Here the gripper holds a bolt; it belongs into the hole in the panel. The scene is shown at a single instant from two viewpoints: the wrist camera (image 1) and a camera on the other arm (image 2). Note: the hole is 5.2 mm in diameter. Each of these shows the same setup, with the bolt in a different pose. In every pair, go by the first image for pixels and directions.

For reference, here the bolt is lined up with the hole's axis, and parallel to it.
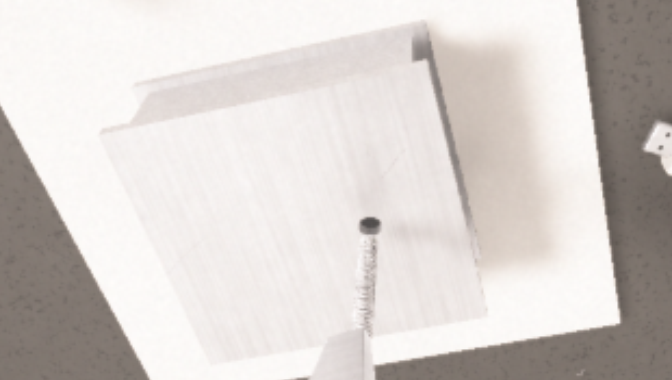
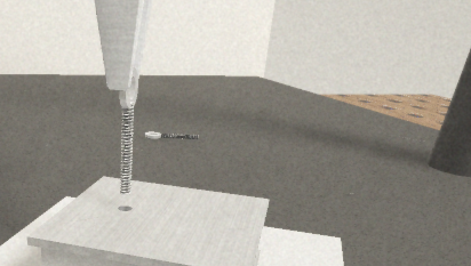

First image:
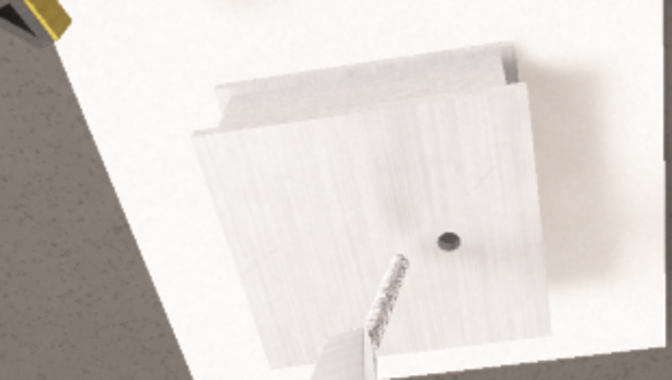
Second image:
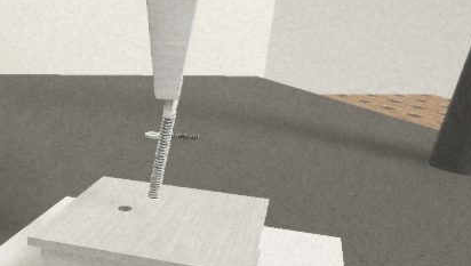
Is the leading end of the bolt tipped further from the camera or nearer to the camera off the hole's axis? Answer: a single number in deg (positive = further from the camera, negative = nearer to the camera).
+7.5
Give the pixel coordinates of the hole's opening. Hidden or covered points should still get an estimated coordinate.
[449, 241]
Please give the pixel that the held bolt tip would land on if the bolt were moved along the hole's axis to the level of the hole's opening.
[401, 243]

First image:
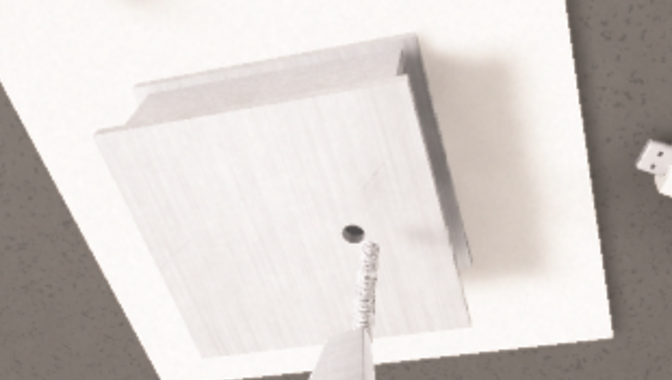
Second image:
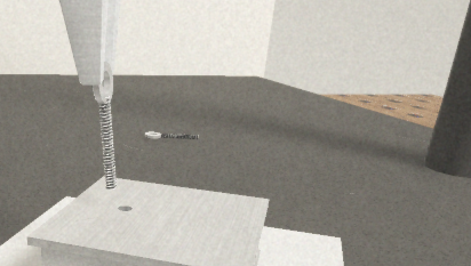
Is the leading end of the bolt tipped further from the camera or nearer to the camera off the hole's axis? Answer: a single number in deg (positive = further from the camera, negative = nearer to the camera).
+4.1
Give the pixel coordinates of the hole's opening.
[353, 234]
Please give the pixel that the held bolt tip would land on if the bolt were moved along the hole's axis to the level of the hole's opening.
[373, 227]
